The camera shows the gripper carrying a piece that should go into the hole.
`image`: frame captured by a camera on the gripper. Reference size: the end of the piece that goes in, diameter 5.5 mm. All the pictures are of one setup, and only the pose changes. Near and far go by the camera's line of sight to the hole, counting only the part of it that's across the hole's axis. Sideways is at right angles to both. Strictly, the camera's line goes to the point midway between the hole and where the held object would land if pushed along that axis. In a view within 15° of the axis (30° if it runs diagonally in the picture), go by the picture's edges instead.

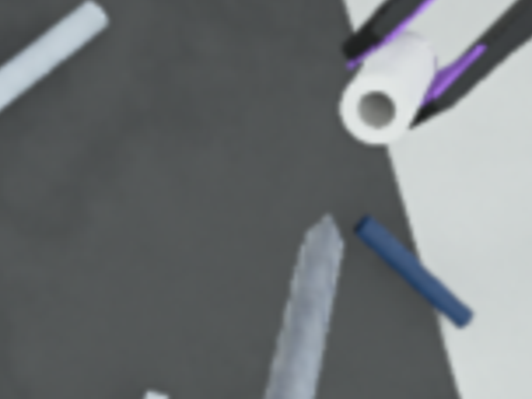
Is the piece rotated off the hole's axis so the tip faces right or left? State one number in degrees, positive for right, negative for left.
-8
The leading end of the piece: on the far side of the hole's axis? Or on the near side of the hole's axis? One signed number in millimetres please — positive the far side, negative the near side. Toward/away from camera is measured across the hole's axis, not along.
9
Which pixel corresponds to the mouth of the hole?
(376,109)

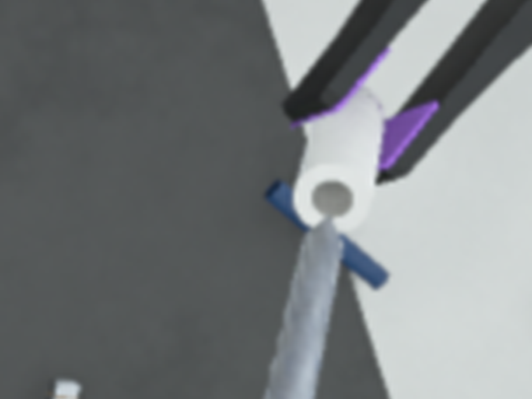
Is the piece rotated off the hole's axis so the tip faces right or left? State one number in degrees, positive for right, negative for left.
0
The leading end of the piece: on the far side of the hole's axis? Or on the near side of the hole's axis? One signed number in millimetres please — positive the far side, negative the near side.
0
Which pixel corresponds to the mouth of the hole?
(332,198)

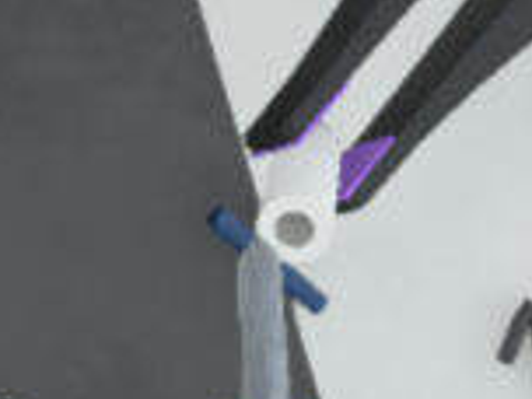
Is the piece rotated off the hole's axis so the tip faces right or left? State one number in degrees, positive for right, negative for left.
-6
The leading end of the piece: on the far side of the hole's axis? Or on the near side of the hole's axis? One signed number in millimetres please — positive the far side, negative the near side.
-3
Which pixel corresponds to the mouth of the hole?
(294,229)

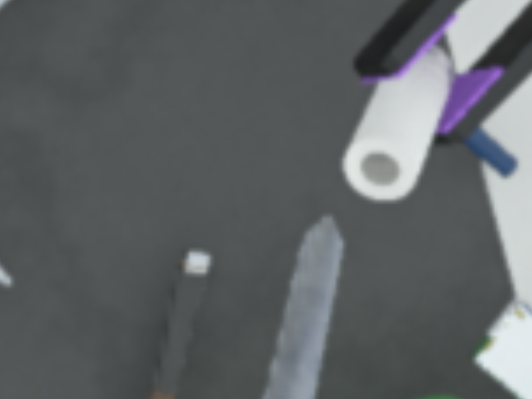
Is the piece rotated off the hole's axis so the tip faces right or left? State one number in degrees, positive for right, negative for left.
-6
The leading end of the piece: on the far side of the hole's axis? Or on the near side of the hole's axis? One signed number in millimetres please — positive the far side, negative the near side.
-1
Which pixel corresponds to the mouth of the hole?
(380,169)

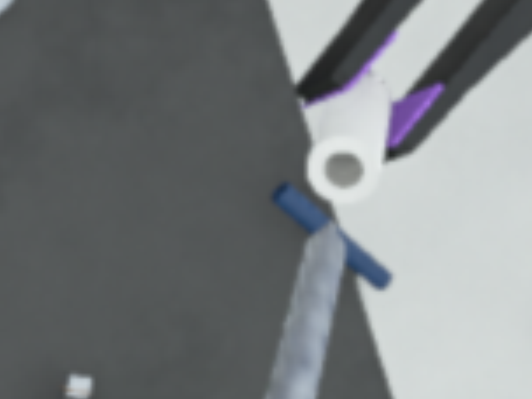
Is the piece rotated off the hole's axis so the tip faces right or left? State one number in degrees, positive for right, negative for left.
0
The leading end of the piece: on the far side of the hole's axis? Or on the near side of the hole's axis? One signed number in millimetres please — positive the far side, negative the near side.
0
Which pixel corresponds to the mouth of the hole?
(343,170)

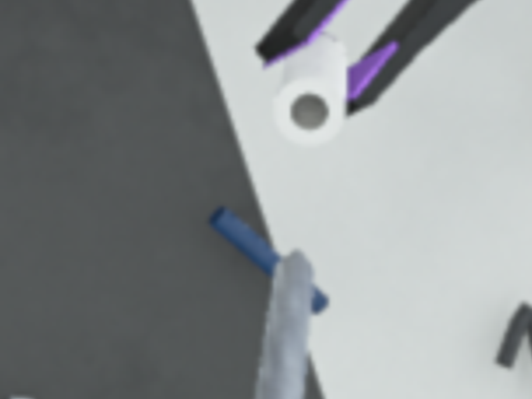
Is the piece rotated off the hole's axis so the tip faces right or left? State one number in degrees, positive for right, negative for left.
0
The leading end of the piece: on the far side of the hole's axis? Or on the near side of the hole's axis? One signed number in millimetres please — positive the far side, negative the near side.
12
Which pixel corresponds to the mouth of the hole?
(309,111)

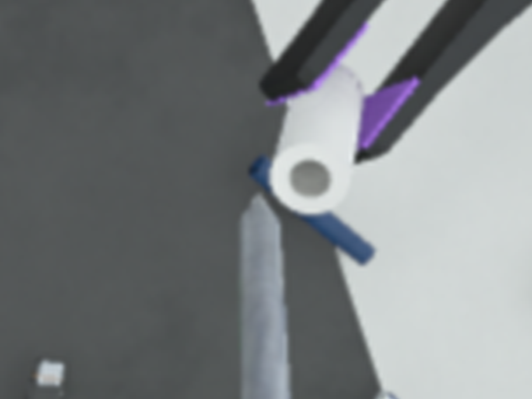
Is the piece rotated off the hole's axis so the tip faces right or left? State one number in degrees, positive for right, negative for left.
-9
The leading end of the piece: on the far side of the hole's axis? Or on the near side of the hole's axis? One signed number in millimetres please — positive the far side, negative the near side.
2
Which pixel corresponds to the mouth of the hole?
(310,179)

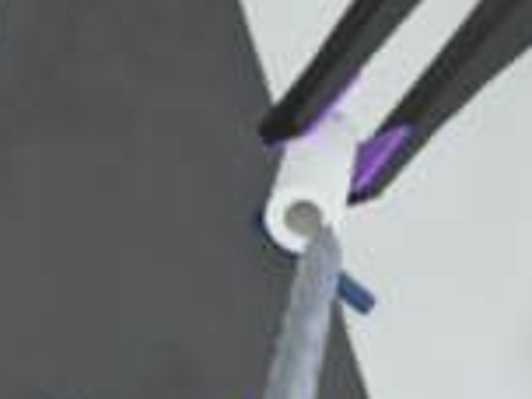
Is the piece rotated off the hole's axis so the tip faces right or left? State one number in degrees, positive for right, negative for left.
0
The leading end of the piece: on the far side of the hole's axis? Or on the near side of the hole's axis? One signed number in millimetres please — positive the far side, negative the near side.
-5
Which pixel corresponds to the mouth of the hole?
(303,218)
